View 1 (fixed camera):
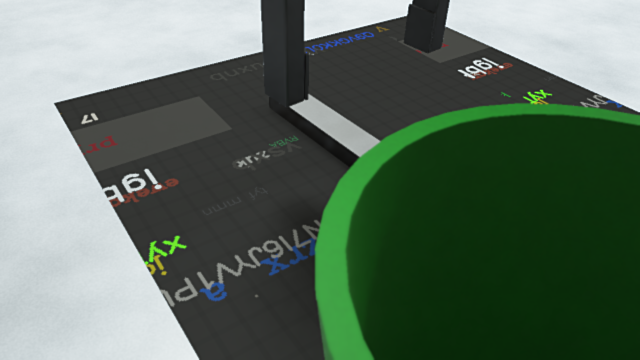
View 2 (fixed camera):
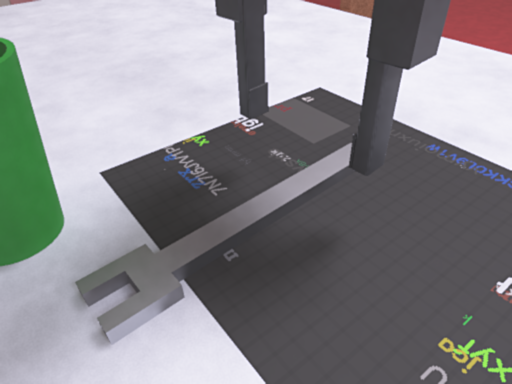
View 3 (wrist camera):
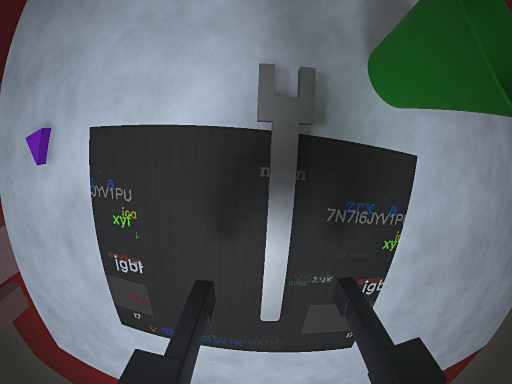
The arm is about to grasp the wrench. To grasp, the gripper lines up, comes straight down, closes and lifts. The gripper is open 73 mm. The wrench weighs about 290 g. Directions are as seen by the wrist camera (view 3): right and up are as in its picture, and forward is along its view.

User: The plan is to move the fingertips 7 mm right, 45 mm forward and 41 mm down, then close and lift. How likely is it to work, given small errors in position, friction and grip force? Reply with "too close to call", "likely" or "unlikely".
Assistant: too close to call
